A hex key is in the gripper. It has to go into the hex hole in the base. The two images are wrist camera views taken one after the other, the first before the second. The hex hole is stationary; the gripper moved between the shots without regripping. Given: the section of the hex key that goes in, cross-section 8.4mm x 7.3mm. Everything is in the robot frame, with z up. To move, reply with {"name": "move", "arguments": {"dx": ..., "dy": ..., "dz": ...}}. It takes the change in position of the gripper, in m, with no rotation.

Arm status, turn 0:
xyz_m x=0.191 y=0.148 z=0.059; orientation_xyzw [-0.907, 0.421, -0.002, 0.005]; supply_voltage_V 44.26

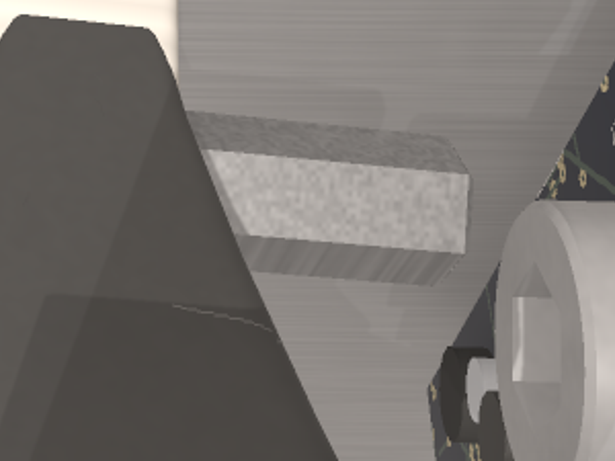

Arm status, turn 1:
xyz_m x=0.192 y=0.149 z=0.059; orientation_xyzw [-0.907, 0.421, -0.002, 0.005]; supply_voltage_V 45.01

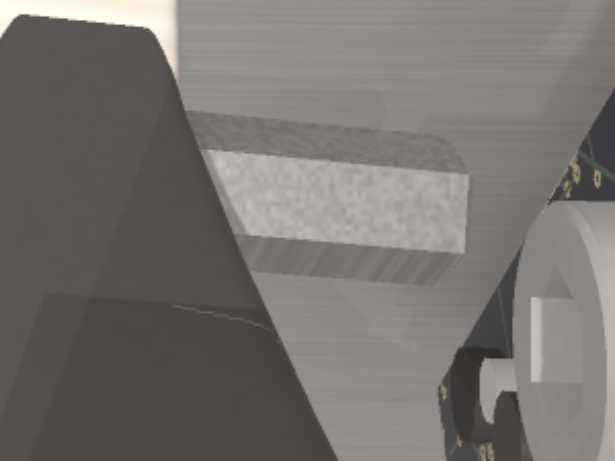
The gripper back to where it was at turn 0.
{"name": "move", "arguments": {"dx": -0.001, "dy": -0.001, "dz": 0.000}}

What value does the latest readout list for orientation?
[-0.907, 0.421, -0.002, 0.005]

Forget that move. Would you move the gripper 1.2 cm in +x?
{"name": "move", "arguments": {"dx": 0.012, "dy": 0.000, "dz": 0.000}}
